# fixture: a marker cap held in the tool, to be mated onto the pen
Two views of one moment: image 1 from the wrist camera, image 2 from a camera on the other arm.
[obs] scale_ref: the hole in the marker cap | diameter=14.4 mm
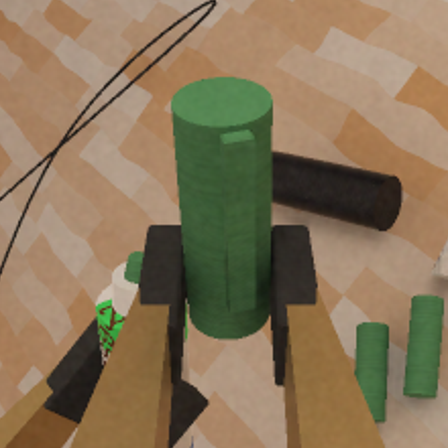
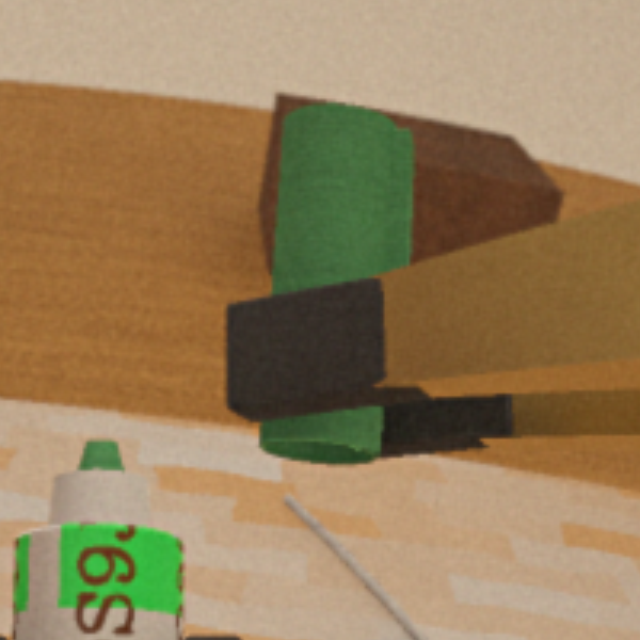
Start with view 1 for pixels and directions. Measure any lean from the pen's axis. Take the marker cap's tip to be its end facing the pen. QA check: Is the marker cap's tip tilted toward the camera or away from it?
The tip is tilted 6.5° away from the camera.
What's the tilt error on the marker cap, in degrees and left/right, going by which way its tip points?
2.1° right
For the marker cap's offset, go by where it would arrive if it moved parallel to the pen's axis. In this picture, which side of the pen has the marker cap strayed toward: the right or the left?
It has strayed toward the right.
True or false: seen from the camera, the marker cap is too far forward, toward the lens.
True
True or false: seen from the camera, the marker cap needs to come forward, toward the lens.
False
